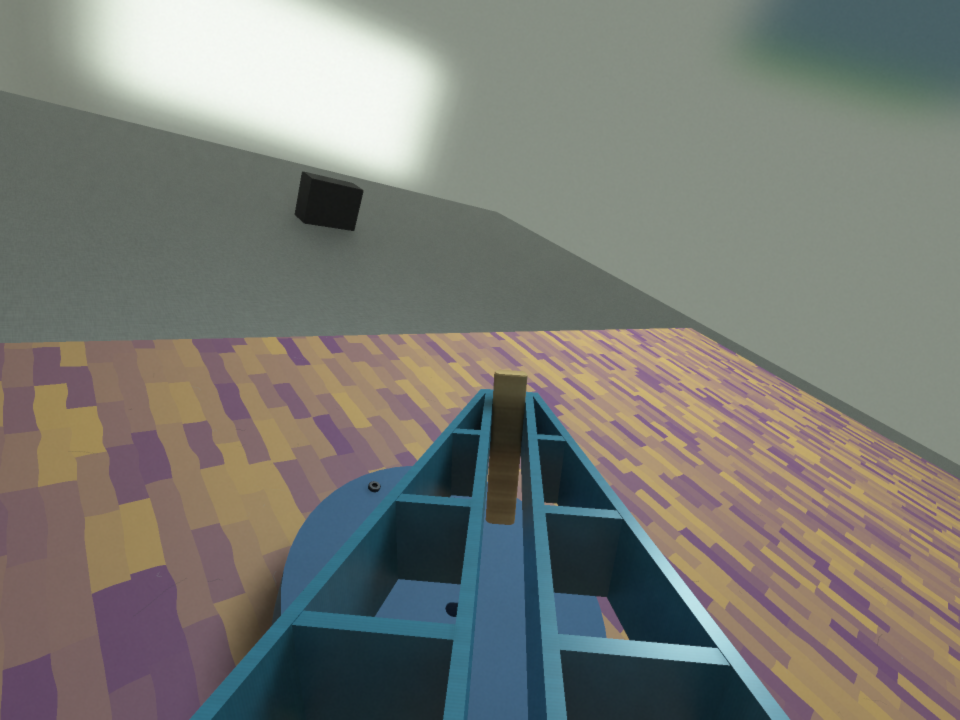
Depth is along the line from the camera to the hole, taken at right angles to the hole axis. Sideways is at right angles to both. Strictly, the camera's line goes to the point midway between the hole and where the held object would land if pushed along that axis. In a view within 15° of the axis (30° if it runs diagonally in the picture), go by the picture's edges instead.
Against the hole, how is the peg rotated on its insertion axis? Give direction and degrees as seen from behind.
Clockwise 14.9°

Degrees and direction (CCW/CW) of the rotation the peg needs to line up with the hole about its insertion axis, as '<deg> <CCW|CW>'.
14.9 CCW

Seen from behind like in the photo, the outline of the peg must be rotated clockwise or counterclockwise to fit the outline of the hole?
counterclockwise

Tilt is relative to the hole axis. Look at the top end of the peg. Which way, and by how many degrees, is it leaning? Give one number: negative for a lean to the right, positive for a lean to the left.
+17.9°

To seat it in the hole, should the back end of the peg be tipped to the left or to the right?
right

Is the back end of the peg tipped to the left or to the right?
left

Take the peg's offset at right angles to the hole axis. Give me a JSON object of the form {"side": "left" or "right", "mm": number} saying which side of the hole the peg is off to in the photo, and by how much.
{"side": "left", "mm": 2}

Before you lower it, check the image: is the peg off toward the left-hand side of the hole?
Yes

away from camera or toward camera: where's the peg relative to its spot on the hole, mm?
away from camera, 3 mm

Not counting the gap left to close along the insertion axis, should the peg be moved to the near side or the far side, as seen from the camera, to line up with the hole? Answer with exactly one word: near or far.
near
